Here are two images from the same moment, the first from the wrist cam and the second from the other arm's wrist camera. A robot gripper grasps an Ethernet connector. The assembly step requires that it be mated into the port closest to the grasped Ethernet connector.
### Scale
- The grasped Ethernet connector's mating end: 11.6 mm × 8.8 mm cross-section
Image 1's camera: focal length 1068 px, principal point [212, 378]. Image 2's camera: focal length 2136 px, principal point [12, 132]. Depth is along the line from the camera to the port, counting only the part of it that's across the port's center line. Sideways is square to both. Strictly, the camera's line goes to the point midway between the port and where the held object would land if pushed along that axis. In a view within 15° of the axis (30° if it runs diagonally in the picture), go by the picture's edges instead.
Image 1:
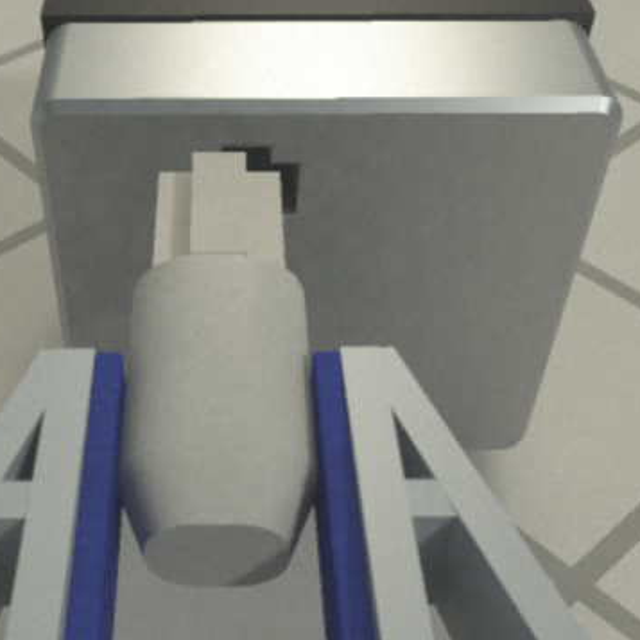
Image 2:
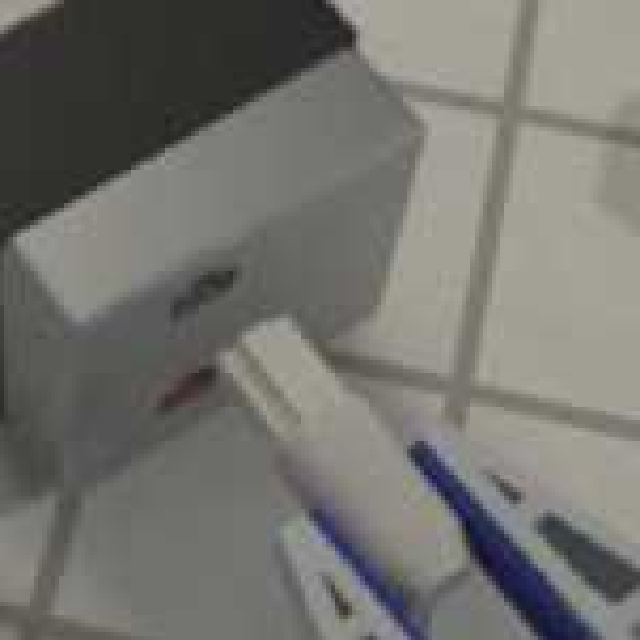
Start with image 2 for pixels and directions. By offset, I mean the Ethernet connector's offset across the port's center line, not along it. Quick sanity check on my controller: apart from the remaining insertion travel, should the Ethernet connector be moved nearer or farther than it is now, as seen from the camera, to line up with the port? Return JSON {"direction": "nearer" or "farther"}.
{"direction": "farther"}

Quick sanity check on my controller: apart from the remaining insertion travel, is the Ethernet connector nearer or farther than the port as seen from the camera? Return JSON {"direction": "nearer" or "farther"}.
{"direction": "nearer"}

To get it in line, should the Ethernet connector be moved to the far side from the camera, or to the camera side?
To the far side from the camera, 9.7 mm.
